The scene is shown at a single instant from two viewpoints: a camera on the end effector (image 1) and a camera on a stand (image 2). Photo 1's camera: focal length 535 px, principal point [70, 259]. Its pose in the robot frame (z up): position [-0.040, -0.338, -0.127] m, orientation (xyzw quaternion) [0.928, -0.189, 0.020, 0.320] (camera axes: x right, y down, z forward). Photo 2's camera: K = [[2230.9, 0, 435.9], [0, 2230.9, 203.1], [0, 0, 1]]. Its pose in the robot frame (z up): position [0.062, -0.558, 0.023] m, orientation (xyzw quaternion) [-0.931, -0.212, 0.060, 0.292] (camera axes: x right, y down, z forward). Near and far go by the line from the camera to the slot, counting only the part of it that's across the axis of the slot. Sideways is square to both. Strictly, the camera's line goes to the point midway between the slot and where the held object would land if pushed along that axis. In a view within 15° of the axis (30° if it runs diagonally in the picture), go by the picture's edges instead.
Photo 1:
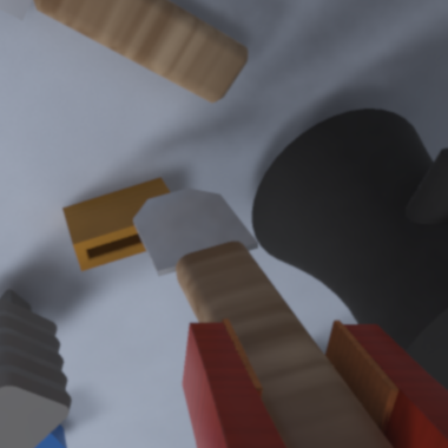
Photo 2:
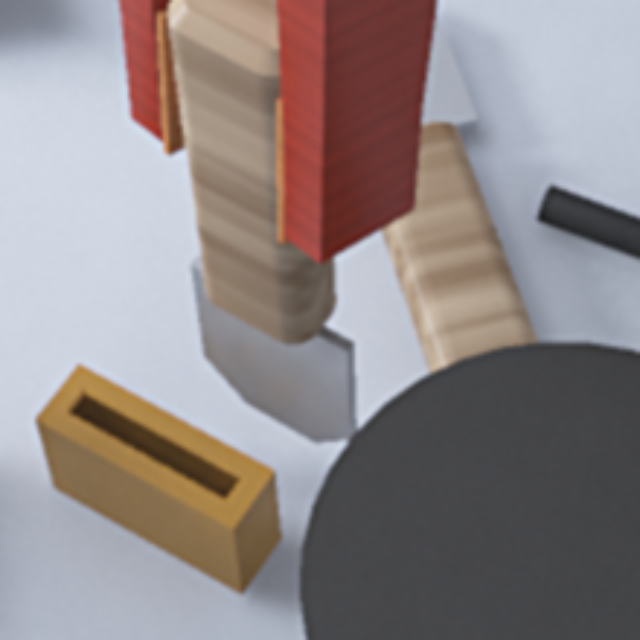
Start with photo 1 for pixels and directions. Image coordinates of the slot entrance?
[130, 241]
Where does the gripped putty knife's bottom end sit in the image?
[168, 194]
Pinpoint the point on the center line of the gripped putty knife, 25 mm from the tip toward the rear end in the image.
[198, 244]
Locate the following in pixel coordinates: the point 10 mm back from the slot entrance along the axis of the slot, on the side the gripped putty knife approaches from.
[139, 261]
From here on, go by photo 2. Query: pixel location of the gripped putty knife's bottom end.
[282, 421]
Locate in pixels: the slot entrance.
[154, 444]
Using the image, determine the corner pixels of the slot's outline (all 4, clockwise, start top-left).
[84, 391], [240, 477], [225, 498], [68, 411]
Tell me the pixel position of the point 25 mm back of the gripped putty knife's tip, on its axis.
[273, 328]
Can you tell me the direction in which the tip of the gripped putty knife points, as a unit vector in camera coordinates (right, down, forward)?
[-0.01, 0.57, 0.82]
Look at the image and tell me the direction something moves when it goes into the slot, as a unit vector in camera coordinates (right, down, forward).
[-0.01, 0.57, 0.82]
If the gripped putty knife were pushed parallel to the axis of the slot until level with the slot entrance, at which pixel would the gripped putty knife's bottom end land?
[282, 421]
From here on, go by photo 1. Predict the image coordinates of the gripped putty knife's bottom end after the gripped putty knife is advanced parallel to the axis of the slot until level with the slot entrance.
[167, 194]
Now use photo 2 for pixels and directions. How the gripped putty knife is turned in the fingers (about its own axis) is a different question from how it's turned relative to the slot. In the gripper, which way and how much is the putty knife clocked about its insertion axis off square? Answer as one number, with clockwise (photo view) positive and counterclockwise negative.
-14°
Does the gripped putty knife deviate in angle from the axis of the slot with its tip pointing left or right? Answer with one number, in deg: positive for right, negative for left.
0
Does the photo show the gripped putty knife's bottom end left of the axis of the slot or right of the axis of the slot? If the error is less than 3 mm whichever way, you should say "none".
Right
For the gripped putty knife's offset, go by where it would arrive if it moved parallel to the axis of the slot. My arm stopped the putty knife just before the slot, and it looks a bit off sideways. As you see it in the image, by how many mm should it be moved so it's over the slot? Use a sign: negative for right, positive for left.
+18.2 mm
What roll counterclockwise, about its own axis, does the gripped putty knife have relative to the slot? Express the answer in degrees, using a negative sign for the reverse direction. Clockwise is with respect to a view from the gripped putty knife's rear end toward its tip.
-2
